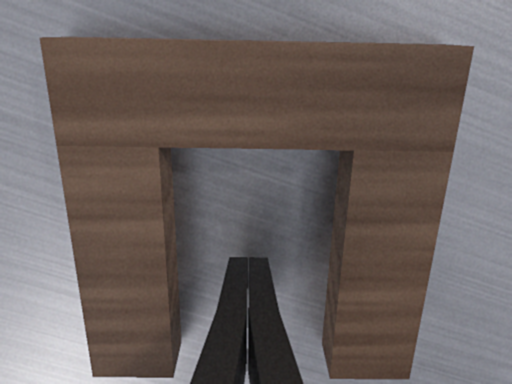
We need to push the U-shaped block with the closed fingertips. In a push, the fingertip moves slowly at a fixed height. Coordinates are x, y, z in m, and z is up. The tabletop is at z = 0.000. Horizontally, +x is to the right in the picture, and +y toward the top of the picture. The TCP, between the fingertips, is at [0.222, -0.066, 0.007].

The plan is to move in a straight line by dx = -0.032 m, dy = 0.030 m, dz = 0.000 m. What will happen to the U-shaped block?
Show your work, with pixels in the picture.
The push goes from [248, 288] to [112, 179].
In the picture, it goes mostly left.
The center of mass is at [255, 200].
The push's line passes below the center of mass.
Pushing left, below the center of mass, turns it clockwise.
Answer: It slides, and turns clockwise by about 15° (seen from above).

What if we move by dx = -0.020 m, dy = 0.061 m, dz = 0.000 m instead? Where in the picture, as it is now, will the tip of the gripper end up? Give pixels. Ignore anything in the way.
[149, 40]
